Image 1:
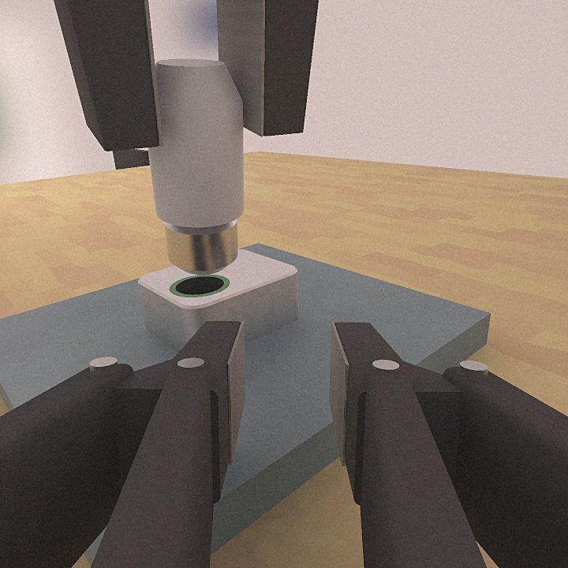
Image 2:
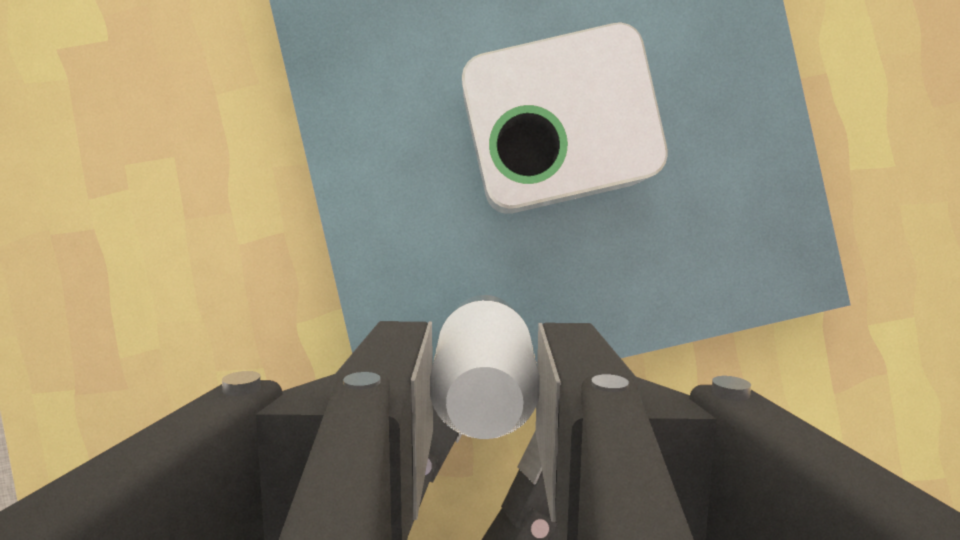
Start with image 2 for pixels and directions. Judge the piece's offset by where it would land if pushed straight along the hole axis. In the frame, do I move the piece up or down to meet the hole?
up

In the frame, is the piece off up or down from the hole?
down

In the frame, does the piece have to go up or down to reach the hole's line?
It has to go up in the frame.

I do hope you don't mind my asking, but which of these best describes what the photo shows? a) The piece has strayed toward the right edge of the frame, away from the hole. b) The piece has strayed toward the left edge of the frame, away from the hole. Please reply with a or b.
b

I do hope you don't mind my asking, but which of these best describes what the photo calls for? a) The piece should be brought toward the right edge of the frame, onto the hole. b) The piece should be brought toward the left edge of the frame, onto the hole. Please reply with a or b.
a

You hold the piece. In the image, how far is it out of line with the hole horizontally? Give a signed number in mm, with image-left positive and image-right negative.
+12 mm

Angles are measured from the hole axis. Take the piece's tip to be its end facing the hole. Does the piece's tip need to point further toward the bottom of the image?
Yes
